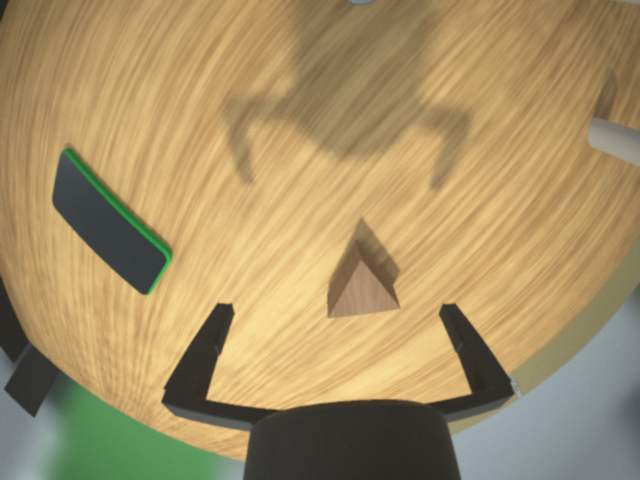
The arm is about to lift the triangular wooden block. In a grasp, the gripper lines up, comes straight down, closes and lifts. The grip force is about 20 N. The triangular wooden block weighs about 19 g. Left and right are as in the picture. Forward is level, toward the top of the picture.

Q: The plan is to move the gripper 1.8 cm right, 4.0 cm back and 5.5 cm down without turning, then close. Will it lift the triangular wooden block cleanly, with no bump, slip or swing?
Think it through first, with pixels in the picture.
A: Open fingertips: (287, 295) and (421, 294)
Their height above the table: 1.1 cm
Way in: clear.
The fingers overlap it by 1.5 cm from their tips.
Width at the pads: 5.0 cm
Once gripped, the pads press on it about 10° from head-on.
Weight: about 19 g
Center of mass: (361, 285), 1.4 cm horizontally from the middle of where it's gripped
The pads can hold that.
Answer: Yes.
